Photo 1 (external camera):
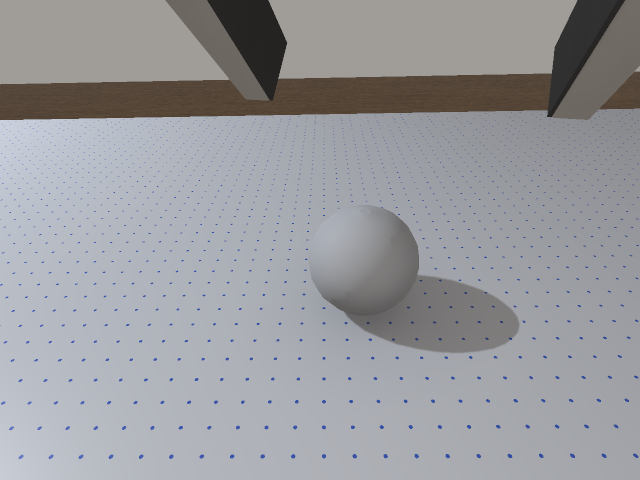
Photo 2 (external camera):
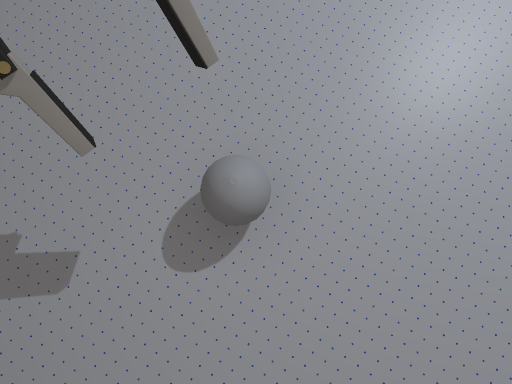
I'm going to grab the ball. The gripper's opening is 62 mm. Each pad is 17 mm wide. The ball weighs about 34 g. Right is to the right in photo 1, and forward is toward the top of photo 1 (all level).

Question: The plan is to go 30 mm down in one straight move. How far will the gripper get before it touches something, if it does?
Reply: All the way
